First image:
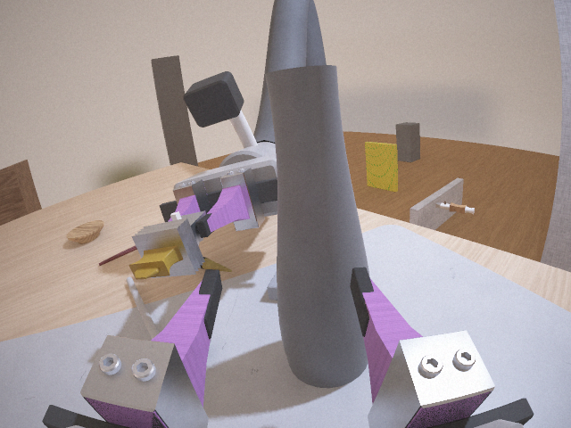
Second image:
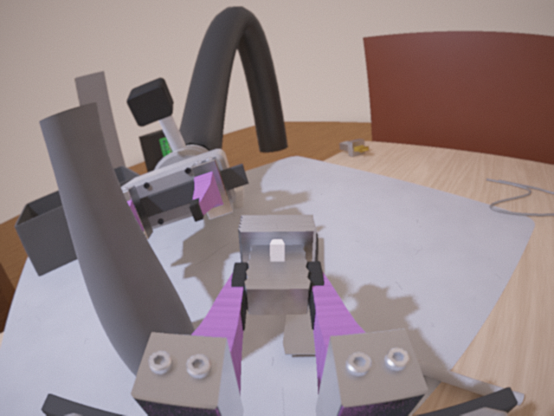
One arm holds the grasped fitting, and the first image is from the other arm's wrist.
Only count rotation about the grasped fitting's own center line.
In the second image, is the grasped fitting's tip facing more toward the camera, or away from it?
away
